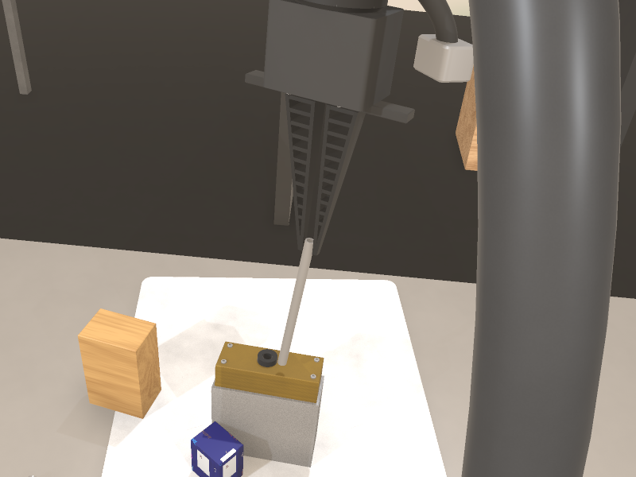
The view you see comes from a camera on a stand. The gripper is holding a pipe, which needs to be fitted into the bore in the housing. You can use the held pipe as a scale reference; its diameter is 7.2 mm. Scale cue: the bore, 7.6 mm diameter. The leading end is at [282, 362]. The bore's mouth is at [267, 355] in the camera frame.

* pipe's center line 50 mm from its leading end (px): [292, 315]
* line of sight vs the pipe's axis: 46 deg
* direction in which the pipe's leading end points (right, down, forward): [-0.19, 0.82, 0.55]
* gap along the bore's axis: 6 mm
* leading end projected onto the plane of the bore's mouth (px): [281, 368]
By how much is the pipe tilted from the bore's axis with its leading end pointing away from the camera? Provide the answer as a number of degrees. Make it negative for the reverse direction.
3
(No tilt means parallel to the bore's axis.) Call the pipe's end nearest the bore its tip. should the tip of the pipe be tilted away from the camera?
no
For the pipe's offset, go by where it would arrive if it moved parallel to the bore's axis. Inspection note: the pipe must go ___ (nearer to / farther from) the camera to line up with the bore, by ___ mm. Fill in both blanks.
Farther from, 14 mm
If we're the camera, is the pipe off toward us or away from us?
toward us
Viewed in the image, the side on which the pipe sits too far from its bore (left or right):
Right
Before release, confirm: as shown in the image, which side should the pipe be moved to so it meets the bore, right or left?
Left
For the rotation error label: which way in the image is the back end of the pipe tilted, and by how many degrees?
Right, 6°
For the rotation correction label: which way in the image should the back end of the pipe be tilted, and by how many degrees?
Left, 6°
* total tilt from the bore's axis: 6 deg
